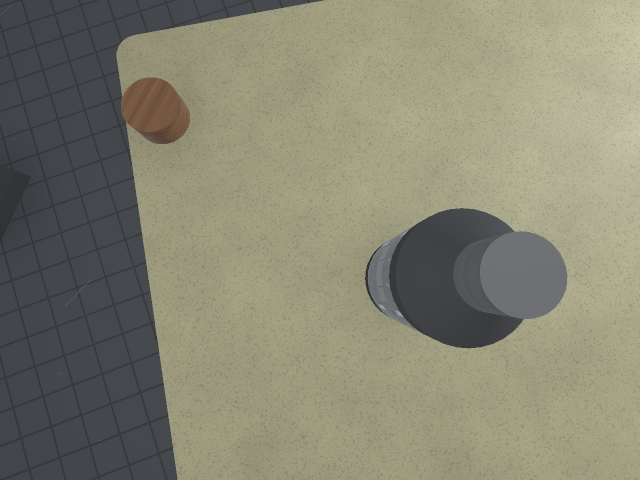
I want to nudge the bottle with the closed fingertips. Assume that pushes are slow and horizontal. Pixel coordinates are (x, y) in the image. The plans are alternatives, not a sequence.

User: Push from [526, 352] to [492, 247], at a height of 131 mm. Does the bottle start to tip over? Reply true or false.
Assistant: true

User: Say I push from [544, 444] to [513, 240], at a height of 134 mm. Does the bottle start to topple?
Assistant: Yes.
